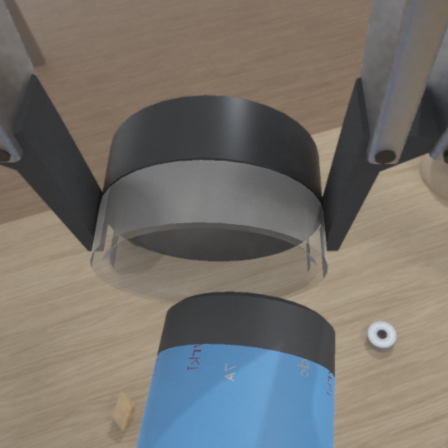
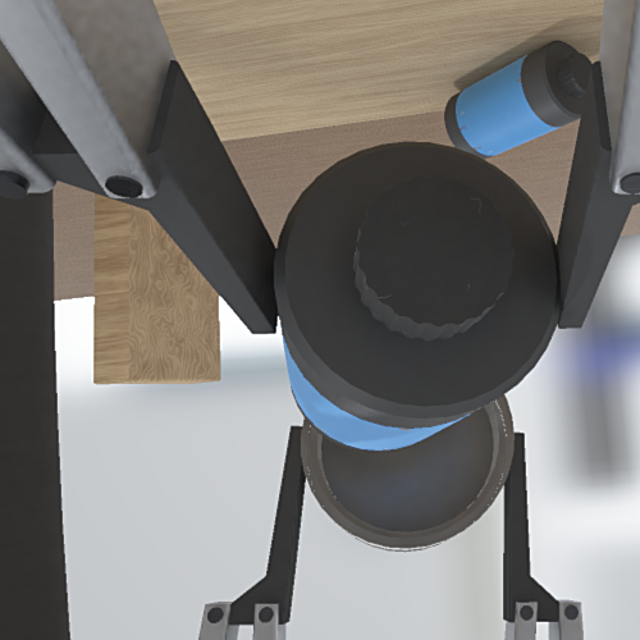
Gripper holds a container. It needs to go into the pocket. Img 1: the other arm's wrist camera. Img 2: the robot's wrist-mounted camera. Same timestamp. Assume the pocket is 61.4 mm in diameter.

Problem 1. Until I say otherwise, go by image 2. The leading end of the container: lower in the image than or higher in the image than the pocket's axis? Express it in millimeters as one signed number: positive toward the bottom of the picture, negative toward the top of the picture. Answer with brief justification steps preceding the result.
Leading end at [377, 365], pocket at [410, 435]
Gap along the axis ≈ 10.1 mm
Pushed straight in, it lands at [378, 373]
Its miss has a component of 60.5 px toward the top of the picture
Scale that way ≈ 2.9 px/mm
Offset = 60.5 / 2.9 = 20.9 mm
Answer: -20.9

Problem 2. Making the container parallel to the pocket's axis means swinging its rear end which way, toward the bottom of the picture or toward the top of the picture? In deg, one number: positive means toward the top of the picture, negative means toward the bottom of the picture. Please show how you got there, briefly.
Leading end at [377, 365]
50 mm back along its center line: [394, 333]
If it were straight, that would be at [374, 316]
The difference has a component of 15.2 px toward the bottom of the picture
At about 3.52 px/mm, that's 15.2 / 3.52 = 4.3 mm
Its rear end leans asin(4.3 / 50) = 5° that way, so its leading end points toward the top of the picture
Answer: 5

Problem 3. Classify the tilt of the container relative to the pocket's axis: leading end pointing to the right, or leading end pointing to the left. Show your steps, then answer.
Leading end at [377, 365]
50 mm back along its center line: [394, 333]
If it were straight, that would be at [374, 316]
The difference has a component of 21.5 px to the right
At about 3.76 px/mm, that's 21.5 / 3.76 = 5.7 mm
Its rear end leans asin(5.7 / 50) = 7° that way, so its leading end points to the left
Answer: left
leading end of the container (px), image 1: [250, 323]
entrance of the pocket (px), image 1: [211, 274]
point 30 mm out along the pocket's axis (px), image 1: [207, 376]
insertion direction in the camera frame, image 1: [-0.01, -0.88, 0.47]
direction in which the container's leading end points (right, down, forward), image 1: [0.10, -0.83, 0.55]
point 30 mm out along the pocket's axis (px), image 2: [412, 417]
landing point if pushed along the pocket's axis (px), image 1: [250, 294]

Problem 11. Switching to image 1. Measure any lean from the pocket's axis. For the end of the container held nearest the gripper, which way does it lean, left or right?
left

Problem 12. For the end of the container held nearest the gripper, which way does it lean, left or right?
left
